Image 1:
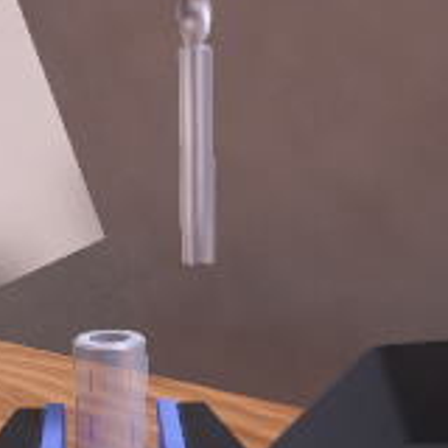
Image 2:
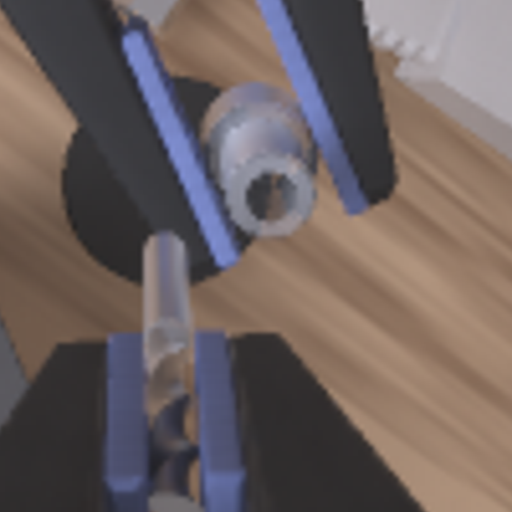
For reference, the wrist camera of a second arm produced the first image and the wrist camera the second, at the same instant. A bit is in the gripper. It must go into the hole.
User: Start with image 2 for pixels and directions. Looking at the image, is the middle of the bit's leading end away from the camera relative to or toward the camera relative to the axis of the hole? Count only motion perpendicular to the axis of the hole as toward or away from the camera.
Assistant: away

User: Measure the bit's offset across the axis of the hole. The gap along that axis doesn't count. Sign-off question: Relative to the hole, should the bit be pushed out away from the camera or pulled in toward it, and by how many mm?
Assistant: In toward the camera, 1.1 mm

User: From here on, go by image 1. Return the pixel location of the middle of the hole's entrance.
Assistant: (109,337)

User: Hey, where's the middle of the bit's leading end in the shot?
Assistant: (198,263)

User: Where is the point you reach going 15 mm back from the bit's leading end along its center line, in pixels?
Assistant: (196,122)

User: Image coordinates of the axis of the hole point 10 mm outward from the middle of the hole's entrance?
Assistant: (106,247)

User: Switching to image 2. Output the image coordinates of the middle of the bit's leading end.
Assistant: (164,251)

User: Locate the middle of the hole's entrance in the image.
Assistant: (271,196)

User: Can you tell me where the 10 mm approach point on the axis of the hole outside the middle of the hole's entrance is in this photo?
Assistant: (280,228)

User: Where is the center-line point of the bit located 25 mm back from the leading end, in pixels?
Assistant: (169,353)

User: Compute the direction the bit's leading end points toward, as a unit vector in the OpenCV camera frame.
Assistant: [-0.01, -0.19, 0.98]

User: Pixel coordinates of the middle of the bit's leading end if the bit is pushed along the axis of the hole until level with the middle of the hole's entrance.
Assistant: (163,225)

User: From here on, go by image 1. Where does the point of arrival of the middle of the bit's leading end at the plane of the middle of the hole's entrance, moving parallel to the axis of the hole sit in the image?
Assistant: (199,337)
